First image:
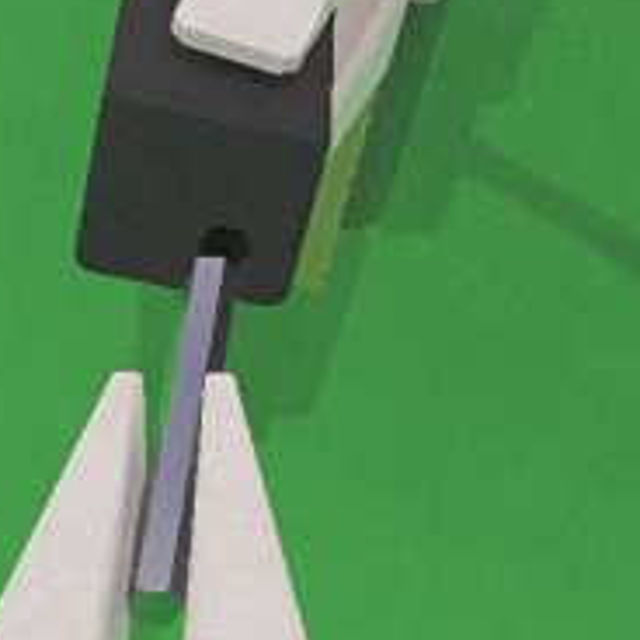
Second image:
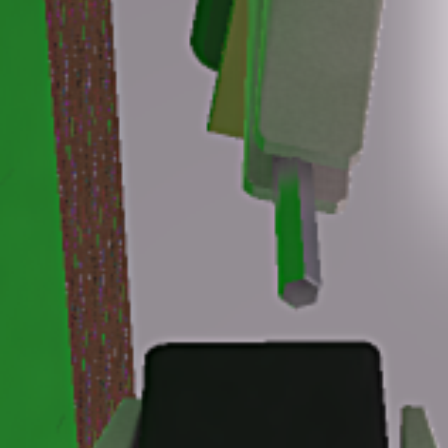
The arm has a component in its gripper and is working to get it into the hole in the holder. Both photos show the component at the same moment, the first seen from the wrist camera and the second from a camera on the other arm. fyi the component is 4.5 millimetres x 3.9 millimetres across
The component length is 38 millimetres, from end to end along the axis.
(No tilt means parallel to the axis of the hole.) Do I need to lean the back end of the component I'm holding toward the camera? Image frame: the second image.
Yes.

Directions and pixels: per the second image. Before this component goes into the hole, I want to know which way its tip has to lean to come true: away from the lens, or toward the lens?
Away from the lens

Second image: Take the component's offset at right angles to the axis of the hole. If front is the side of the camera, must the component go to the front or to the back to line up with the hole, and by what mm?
To the front, 1.7 mm.

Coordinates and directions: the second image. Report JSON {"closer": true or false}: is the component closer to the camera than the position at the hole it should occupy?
{"closer": false}

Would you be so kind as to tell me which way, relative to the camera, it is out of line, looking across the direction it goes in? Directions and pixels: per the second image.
Away from the camera

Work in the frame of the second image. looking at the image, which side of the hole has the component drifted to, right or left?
right

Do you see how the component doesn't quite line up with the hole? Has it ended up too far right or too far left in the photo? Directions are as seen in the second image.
It's ended up too far right.

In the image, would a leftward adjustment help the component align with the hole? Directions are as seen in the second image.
Yes
